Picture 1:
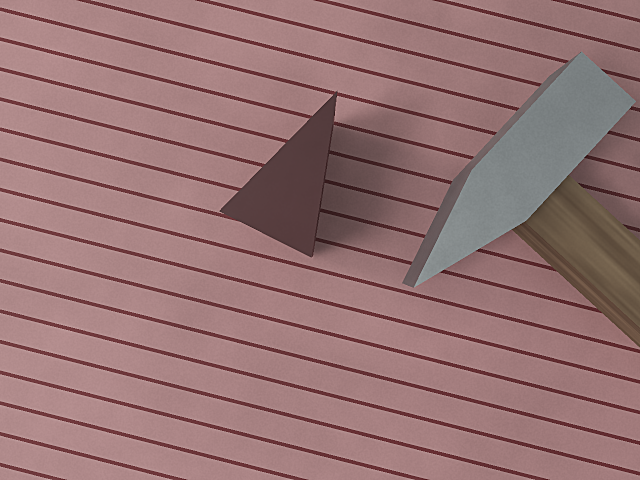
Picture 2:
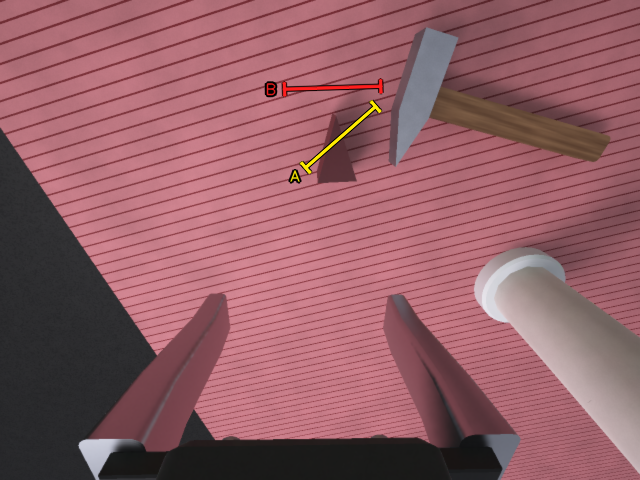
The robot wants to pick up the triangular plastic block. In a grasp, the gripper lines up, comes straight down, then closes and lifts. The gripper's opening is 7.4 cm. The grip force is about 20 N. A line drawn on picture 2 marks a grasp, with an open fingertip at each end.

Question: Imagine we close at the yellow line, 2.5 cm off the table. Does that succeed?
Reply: Yes
